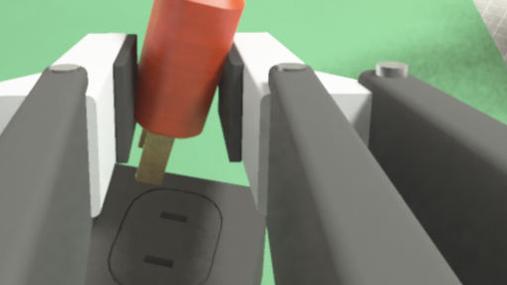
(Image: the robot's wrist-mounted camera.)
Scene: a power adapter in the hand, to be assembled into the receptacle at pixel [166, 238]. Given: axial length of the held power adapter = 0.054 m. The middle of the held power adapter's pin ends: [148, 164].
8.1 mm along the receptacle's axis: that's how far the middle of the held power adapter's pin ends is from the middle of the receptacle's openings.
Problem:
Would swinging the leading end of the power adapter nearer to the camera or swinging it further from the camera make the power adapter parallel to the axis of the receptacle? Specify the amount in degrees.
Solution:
6° further
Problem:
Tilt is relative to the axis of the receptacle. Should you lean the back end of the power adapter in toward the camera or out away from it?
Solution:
toward
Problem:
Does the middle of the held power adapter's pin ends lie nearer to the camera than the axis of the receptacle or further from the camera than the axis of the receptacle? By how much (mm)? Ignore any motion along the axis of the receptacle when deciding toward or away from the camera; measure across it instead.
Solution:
16.3 mm further
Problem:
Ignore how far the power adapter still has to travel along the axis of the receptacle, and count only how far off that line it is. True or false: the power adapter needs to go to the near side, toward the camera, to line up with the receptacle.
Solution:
True
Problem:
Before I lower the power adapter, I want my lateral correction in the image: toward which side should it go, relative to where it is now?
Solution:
The right.
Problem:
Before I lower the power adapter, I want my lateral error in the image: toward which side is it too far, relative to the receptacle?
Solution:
The left.
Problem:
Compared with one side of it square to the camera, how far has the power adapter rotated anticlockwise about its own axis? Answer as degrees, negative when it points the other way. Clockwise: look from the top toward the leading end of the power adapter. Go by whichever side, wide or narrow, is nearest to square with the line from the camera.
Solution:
8
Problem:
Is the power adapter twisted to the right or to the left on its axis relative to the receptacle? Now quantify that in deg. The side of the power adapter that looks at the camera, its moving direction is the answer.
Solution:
15° right
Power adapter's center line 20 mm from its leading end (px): [167, 99]
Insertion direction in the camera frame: [0.05, 0.80, 0.60]
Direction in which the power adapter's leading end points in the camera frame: [-0.24, 0.84, 0.48]
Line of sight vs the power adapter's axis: 51°
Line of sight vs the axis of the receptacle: 36°
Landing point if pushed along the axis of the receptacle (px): [151, 186]
